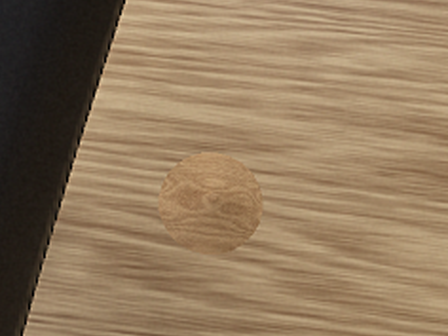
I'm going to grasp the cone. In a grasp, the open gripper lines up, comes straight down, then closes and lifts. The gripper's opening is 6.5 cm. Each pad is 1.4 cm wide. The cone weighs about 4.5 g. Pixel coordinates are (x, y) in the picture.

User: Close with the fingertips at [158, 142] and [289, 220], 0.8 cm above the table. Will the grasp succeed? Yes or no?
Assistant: No
